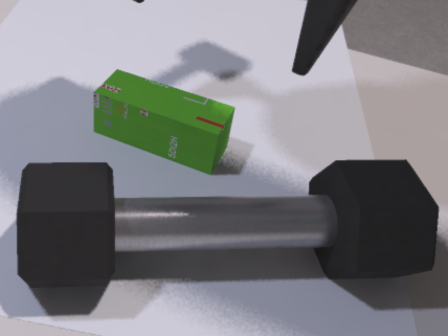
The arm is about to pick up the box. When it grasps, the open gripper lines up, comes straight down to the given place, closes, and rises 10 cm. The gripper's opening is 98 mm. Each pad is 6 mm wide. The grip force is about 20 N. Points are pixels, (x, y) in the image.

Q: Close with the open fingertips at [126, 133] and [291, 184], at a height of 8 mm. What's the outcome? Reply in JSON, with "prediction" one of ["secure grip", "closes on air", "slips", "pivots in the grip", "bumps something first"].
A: {"prediction": "bumps something first"}
